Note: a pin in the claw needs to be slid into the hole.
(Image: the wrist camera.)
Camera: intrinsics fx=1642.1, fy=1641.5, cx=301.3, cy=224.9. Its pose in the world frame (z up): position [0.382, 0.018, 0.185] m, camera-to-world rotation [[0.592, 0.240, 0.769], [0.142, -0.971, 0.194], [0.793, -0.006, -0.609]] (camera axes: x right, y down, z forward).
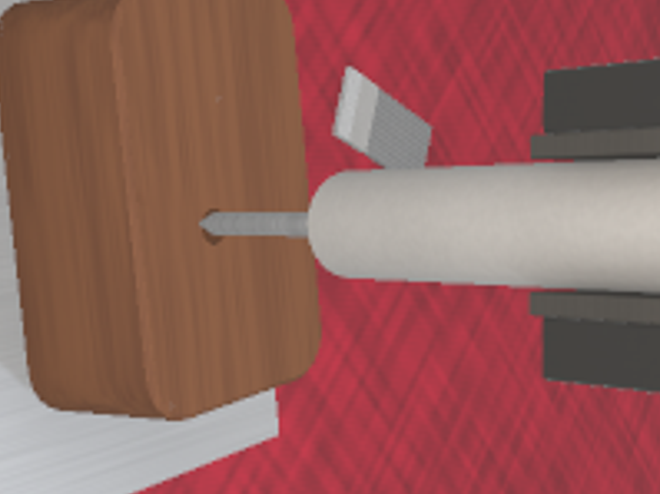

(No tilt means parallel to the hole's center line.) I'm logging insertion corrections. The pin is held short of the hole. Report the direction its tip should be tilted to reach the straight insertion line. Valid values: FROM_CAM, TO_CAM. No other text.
TO_CAM
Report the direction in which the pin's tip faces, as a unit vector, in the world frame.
[0.30, 0.08, -0.95]
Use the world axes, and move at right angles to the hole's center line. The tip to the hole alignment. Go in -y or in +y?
+y
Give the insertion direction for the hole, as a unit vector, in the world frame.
[0.00, 0.00, -1.00]
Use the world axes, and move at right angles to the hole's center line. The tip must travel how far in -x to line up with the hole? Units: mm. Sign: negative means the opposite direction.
-9.2
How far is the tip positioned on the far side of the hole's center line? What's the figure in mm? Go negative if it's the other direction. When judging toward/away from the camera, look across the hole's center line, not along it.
-9.4
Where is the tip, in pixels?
(199, 223)
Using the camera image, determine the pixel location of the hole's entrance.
(214, 226)
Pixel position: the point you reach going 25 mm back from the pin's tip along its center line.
(322, 224)
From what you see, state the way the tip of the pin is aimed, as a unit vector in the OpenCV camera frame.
[-0.57, 0.00, 0.82]
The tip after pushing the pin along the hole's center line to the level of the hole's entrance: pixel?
(162, 224)
